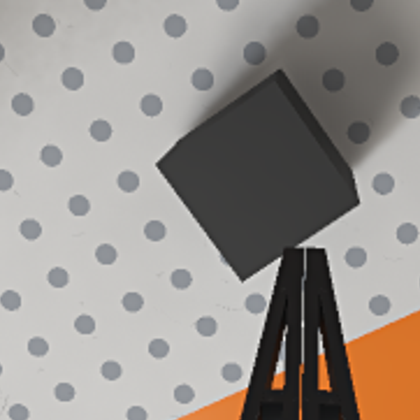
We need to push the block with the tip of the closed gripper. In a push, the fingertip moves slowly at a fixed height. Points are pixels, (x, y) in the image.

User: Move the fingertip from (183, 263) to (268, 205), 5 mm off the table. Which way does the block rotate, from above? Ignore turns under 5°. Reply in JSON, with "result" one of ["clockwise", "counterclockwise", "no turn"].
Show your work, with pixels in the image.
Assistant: In the image, it goes mostly right.
The center of mass is at (262, 168). Projected to the push's height, it's at (265, 157).
The push's line passes below the center of mass.
Pushing right, below the center of mass, turns it counterclockwise.
Answer: {"result": "counterclockwise"}
